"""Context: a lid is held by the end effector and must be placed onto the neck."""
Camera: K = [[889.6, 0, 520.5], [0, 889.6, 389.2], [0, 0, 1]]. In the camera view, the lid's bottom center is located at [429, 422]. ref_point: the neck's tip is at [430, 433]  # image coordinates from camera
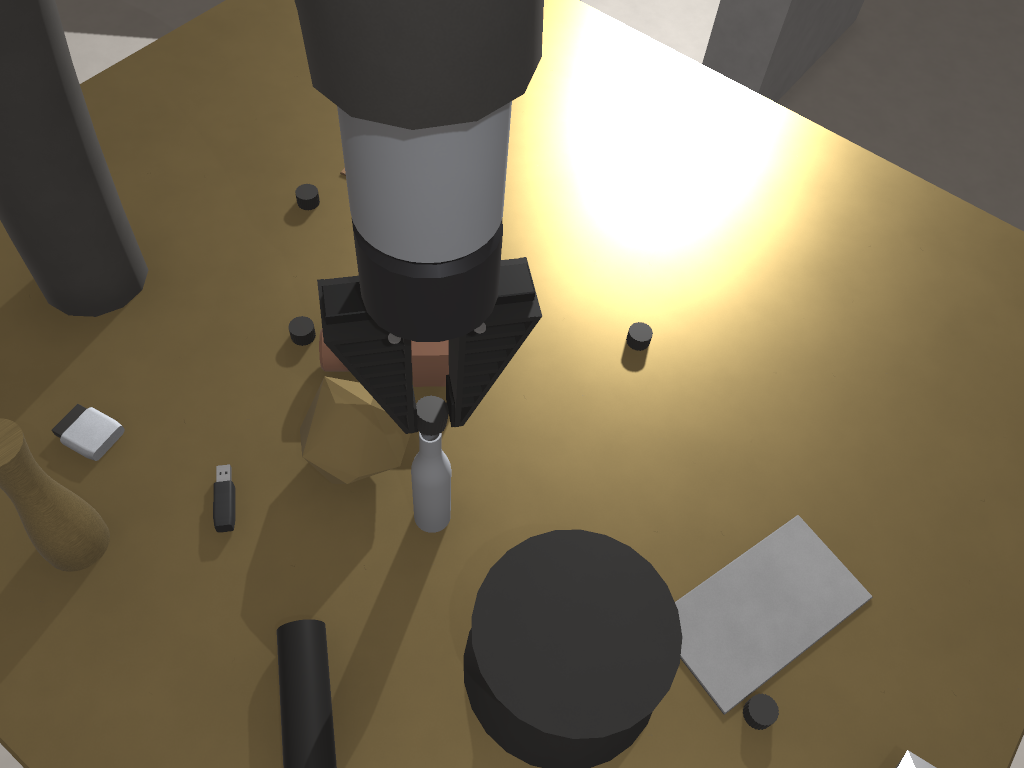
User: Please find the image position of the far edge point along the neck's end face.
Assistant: [430, 423]
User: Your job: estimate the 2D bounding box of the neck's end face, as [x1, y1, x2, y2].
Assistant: [419, 423, 441, 442]
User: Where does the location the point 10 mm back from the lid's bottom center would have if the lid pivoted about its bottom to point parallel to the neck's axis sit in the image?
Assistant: [429, 412]
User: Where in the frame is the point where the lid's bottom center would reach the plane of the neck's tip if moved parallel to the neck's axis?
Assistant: [430, 433]
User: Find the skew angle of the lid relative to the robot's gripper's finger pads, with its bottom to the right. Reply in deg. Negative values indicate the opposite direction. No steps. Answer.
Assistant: -8
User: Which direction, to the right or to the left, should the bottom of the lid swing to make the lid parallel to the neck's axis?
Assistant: Right
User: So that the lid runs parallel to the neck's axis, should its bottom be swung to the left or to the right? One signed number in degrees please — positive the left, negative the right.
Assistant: -7
